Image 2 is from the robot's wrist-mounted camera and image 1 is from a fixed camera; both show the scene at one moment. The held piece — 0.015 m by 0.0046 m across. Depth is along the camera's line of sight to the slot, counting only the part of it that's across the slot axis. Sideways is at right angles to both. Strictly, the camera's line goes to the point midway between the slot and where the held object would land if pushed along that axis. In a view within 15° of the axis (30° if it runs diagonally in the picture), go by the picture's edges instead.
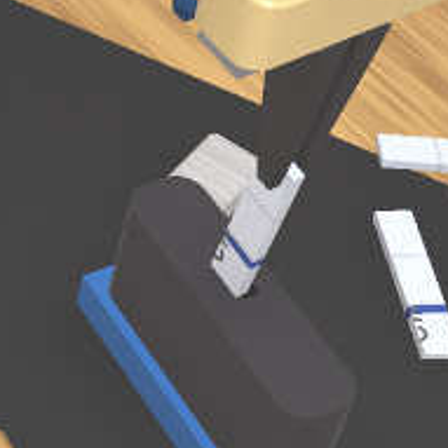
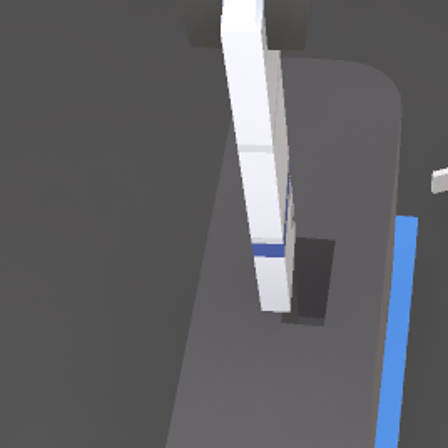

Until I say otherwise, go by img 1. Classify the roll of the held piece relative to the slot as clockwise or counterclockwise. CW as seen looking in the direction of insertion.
Counterclockwise
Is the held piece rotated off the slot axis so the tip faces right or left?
Left
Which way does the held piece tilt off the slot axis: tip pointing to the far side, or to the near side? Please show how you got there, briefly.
If it were straight, the held piece would be seen about 41° from end-on
It's seen about 36° from end-on
Its tail end leans 41 - 36 = 5° to the near side, so its tip points to the far side
So: Far side
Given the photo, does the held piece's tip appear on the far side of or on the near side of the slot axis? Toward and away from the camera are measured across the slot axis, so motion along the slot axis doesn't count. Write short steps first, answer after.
Img 1: tip at (227, 279), slot at (237, 278)
Img 2: tip at (279, 272), slot at (308, 280)
Let g be the gap along the axis, d the offset away from img 1's camera, and s the offset to the right in img 1
s ≈ -3.1 mm
In img 1 it looks -1.6 mm out along the axis: 0.66 g + 0.75 d = -1.6
In img 2 it looks -4.8 mm across the axis (right is positive): 0.82 d + 0.57 s = -4.8
Solving: g = 1.8 mm, d = -3.7 mm
So: Near side
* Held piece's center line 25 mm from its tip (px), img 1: (246, 239)
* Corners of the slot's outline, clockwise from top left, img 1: (215, 263), (232, 257), (260, 293), (243, 299)
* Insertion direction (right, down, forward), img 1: [-0.05, 0.72, 0.69]
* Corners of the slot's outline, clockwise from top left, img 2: (294, 236), (335, 240), (323, 326), (280, 322)
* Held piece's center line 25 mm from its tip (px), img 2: (269, 191)
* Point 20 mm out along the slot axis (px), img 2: (306, 205)
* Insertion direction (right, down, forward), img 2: [0.00, 0.55, 0.84]
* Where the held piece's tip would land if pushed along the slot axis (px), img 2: (279, 279)
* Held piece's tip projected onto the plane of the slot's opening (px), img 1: (226, 282)
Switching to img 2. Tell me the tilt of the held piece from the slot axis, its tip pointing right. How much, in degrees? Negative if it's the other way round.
1
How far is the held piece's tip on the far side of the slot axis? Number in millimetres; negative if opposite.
0.6
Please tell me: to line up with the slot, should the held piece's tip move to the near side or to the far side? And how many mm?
Near side, 0.6 mm
